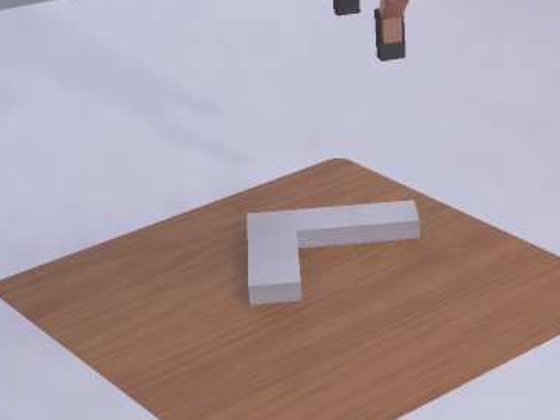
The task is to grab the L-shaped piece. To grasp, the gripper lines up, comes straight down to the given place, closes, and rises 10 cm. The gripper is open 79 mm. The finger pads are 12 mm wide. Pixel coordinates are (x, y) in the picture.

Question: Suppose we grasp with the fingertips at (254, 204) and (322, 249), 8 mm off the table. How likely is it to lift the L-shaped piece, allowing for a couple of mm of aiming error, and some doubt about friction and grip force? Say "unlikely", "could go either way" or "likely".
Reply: could go either way
